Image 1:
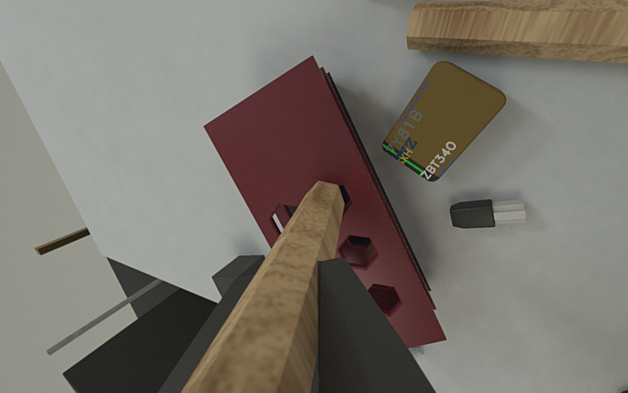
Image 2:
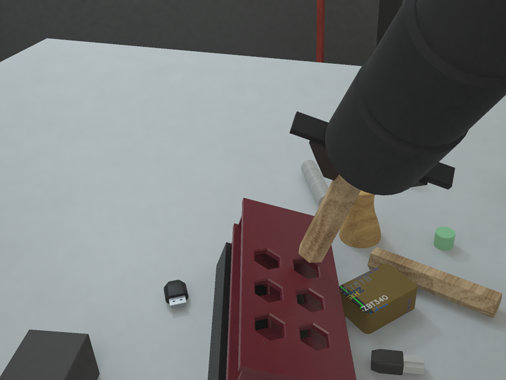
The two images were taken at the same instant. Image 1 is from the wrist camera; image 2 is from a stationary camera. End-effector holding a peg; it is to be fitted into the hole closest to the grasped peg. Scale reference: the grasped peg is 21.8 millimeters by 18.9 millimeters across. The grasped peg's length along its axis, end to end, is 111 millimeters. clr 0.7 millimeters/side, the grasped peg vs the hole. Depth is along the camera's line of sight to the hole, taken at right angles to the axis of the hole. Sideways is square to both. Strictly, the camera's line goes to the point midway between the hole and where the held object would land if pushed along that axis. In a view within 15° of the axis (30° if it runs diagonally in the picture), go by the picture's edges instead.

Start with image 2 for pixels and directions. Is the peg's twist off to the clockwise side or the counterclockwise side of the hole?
clockwise

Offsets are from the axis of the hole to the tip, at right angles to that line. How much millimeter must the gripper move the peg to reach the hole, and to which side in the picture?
2.0 mm to the right

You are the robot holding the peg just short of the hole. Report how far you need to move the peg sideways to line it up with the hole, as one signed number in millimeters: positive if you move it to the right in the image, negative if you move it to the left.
+2.0 mm

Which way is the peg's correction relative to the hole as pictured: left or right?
Right

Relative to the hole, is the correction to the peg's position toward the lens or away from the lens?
Toward the lens

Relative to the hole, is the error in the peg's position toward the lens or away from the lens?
Away from the lens

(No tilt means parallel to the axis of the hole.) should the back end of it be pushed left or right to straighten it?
left

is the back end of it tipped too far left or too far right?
right

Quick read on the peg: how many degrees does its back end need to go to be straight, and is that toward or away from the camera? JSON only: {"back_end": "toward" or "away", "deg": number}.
{"back_end": "away", "deg": 4}
